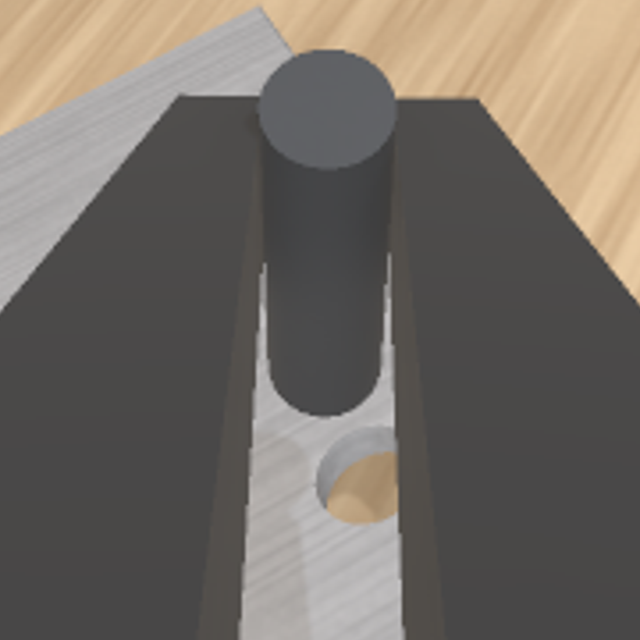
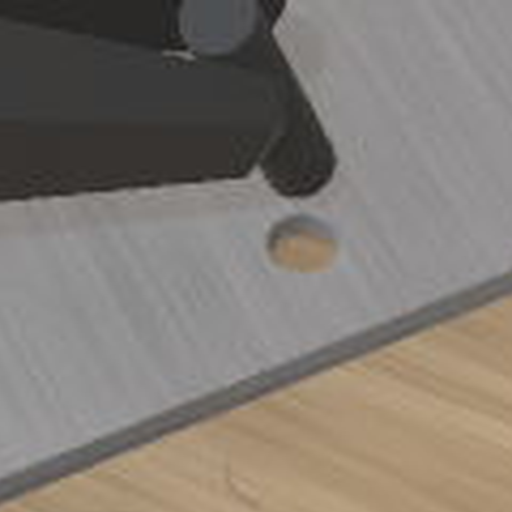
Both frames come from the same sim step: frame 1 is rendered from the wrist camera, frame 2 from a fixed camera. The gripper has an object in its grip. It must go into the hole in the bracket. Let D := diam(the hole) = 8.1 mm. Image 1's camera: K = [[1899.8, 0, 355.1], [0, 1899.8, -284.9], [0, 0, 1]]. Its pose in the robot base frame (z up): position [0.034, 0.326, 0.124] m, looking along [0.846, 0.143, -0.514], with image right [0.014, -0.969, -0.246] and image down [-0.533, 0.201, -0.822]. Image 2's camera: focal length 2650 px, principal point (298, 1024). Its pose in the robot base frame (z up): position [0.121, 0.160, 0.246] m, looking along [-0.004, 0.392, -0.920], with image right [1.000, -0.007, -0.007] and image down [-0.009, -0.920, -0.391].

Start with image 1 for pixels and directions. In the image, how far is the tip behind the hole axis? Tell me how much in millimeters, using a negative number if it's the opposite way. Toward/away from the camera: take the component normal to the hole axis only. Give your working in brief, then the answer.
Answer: Image 1: tip at (324, 361), hole at (369, 473)
Image 2: tip at (300, 164), hole at (302, 243)
Let g be the gap along the axis, d the offset away from image 1's camera, and s the offset to the right in image 1
s ≈ 0.0 mm
In image 1 it looks 7.8 mm out along the axis: 0.62 g + 0.78 d = 7.8
In image 2 it looks -0.1 mm across the axis (right is positive): 0.95 d + 0.32 s = -0.1
Solving: g = 12.7 mm, d = -0.1 mm
Final answer: -0.1
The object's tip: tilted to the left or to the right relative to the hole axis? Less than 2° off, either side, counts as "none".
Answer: Left
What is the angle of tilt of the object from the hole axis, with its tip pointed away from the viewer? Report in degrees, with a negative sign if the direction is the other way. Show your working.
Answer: Tip at (324, 361)
30 mm back along its center line: (327, 129)
If it were straight, that would be at (199, 43)
The difference has a component of 103.7 px toward the viewer
At about 11.08 px/mm, that's 103.7 / 11.08 = 9.4 mm
Its top leans asin(9.4 / 30) = 18° that way, so its tip points away from the viewer
Final answer: 18
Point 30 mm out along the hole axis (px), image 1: (256, 186)
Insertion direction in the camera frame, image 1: [0.25, 0.82, 0.51]
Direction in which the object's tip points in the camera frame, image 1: [-0.02, 0.69, 0.72]
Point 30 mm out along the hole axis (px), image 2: (300, 46)
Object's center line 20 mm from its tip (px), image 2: (251, 76)
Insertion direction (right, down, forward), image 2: [0.01, 0.39, 0.92]
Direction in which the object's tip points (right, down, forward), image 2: [0.25, 0.13, 0.96]
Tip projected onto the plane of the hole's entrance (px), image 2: (301, 243)
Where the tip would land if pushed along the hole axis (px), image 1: (369, 475)
